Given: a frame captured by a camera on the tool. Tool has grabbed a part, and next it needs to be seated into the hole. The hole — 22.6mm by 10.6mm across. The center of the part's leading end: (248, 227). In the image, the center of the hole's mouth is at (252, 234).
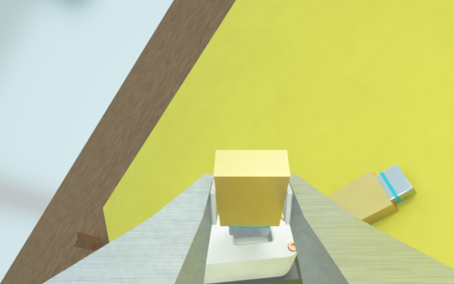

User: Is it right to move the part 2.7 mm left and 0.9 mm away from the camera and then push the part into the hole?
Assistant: Not yet. That move goes the wrong way. Tilt the part's back end 2° right, pivoting on its tip. Turn it 6° counterclockwise, as seen from its back end. Shift the part 2.7 mm right and 0.9 mm away from the camera. Then guide it straight in.
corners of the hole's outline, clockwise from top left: (232, 227), (270, 224), (273, 240), (234, 244)
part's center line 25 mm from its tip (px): (249, 204)
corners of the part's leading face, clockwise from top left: (230, 220), (267, 220), (268, 235), (230, 235)
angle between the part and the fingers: 61°
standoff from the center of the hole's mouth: 8.7 mm
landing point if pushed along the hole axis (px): (248, 234)
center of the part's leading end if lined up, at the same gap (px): (253, 227)
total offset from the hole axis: 2.8 mm
